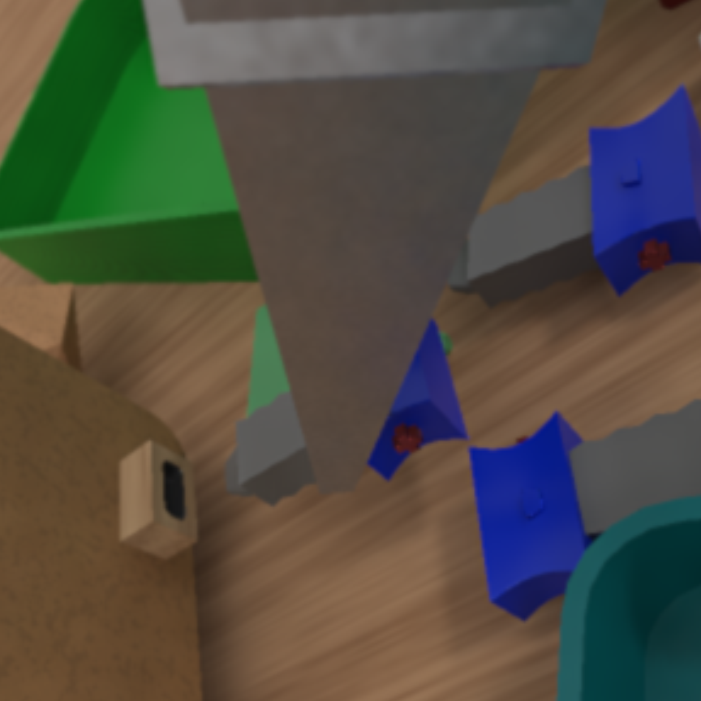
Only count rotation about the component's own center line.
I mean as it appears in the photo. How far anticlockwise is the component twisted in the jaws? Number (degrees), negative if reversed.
0

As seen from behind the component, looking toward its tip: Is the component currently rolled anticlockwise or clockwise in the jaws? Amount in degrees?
0°
